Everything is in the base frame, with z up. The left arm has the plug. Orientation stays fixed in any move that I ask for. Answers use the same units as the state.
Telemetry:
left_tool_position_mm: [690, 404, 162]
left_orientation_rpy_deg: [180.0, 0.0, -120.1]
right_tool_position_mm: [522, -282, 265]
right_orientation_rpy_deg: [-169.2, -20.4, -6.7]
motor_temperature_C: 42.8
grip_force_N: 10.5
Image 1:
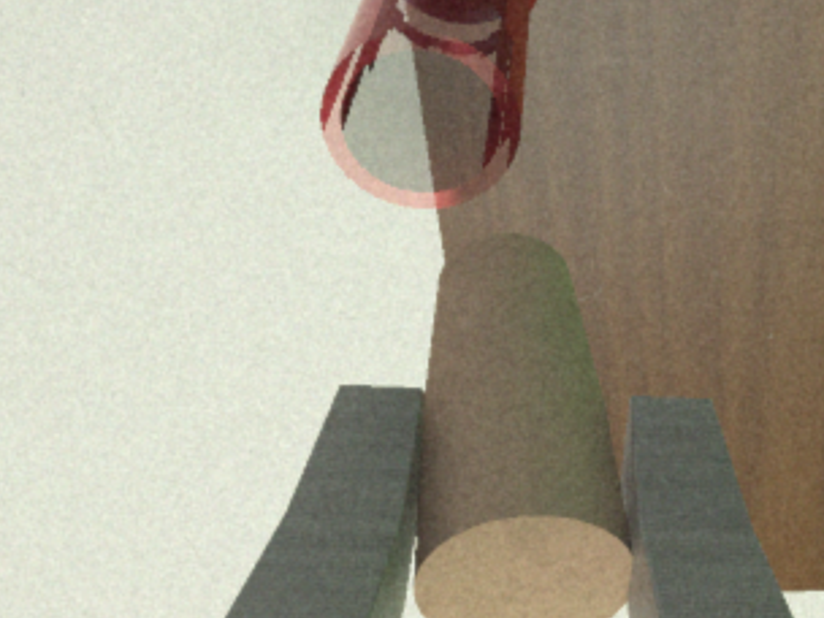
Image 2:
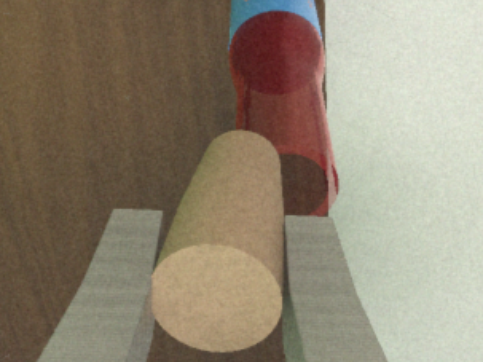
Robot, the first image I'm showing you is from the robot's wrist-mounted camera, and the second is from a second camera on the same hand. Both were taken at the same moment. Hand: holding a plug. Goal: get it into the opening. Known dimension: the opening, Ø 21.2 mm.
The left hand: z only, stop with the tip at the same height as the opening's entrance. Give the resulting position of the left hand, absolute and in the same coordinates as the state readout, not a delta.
[690, 404, 149]
